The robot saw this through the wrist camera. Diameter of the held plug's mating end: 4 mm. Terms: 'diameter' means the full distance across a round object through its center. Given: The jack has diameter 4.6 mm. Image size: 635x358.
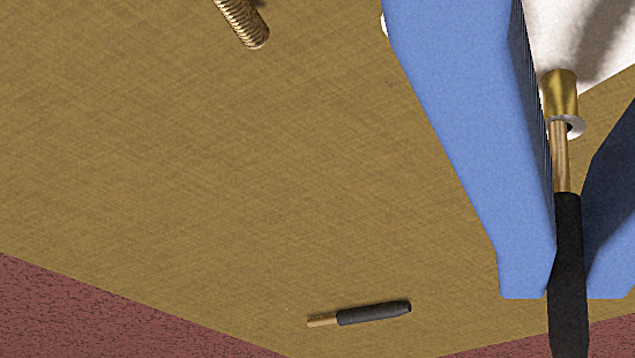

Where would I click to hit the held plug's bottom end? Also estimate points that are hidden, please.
(557, 123)

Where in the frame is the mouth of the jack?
(561, 127)

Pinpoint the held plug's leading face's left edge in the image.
(550, 123)

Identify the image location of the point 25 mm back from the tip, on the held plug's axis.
(563, 232)

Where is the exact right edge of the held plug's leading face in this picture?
(563, 122)

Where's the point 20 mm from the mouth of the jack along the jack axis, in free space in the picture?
(566, 213)

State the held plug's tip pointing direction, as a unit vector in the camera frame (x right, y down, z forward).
[0.00, -0.94, 0.35]

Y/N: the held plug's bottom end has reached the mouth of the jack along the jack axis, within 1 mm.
yes

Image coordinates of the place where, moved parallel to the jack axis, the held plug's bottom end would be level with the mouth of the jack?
(557, 122)

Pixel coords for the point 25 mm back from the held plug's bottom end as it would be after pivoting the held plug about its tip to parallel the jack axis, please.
(563, 232)

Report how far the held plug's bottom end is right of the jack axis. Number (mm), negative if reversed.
-1

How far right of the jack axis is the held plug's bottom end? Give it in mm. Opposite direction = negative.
-1

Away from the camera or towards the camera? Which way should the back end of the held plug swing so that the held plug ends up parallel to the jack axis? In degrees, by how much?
0°

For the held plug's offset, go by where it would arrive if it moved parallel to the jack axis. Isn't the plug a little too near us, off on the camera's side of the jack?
Yes

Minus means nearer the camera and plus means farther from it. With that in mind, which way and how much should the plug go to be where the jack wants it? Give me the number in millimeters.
+2 mm
